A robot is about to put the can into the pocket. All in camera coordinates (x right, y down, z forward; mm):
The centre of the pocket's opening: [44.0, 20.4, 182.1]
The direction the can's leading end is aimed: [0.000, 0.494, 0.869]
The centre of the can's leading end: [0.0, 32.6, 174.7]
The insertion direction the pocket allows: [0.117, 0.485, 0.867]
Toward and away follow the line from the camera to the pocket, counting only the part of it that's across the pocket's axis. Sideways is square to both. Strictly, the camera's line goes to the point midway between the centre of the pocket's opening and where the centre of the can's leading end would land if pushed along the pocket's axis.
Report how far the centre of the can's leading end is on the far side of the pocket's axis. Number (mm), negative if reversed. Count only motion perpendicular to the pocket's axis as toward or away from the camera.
-15.7
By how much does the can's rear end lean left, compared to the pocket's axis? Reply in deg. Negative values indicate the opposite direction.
-7
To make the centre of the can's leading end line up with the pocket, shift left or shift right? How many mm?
Right, 43.2 mm
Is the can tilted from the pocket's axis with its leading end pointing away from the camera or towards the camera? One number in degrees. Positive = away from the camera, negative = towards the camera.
-1
